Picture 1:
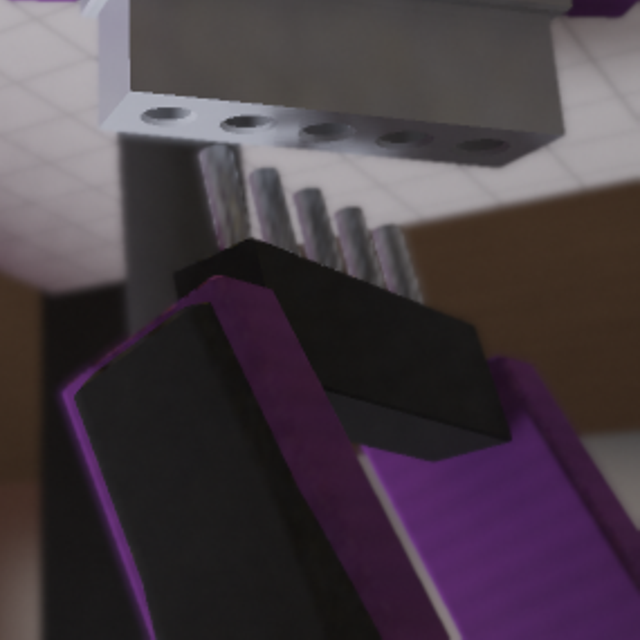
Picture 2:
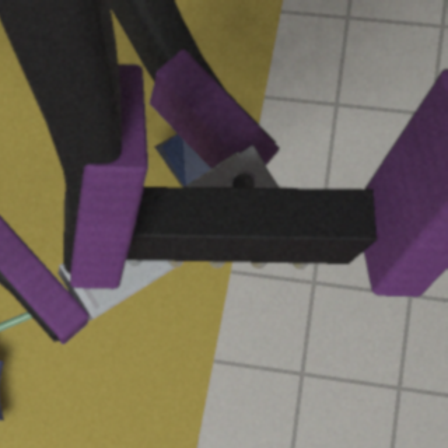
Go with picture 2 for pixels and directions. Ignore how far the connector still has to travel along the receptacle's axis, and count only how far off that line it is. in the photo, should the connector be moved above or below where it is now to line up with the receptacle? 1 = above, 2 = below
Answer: 1
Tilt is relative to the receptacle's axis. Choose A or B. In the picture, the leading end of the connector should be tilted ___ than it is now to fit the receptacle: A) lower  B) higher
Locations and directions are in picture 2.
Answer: B
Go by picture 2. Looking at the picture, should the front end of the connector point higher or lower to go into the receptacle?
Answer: higher
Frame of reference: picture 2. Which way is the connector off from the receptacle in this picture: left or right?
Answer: right
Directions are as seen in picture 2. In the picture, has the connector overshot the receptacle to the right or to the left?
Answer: It has overshot to the right.
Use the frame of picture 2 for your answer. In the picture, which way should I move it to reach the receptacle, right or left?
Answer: left
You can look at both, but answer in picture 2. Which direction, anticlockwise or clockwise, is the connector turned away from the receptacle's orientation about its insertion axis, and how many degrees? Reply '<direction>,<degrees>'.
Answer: clockwise,34
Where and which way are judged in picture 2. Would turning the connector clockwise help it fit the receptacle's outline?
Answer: No.
